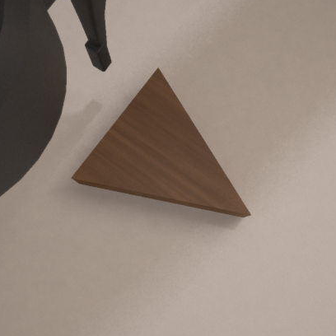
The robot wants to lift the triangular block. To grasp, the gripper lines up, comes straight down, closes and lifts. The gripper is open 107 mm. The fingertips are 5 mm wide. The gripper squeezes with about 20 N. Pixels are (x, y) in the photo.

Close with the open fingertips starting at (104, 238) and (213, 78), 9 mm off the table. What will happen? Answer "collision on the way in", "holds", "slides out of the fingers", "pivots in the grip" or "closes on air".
holds
